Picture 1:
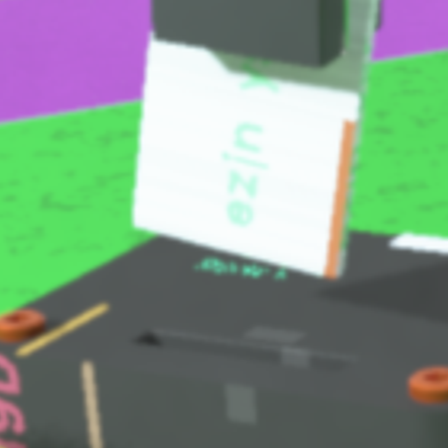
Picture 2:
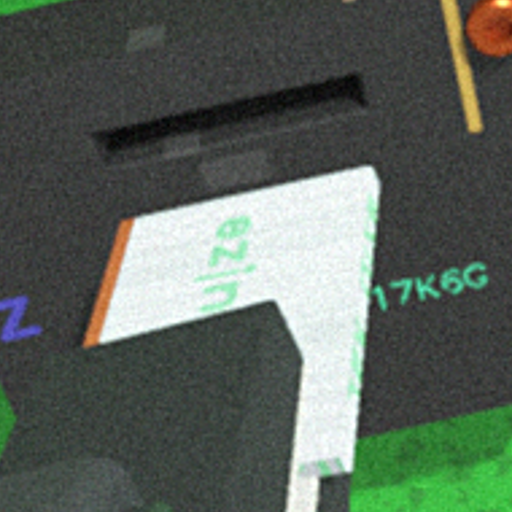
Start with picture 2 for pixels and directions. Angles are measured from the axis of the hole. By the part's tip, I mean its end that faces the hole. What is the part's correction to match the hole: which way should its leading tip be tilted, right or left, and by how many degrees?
Left, 8 degrees
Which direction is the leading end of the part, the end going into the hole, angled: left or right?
right
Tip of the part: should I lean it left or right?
Left.
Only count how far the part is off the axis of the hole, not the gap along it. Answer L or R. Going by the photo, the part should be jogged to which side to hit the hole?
L
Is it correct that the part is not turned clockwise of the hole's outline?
Yes
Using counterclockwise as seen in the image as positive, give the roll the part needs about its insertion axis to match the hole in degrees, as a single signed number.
-6
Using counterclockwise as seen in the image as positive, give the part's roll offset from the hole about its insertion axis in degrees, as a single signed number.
6
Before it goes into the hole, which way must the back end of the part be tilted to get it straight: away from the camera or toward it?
The back end must be tilted 7° toward the camera.
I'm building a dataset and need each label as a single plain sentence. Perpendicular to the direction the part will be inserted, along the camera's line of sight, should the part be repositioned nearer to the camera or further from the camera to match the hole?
It should be repositioned nearer to the camera.
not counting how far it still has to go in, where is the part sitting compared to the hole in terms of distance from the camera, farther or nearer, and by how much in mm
farther, 2.0 mm
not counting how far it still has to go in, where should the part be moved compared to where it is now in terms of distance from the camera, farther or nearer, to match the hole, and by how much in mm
nearer, 2.0 mm
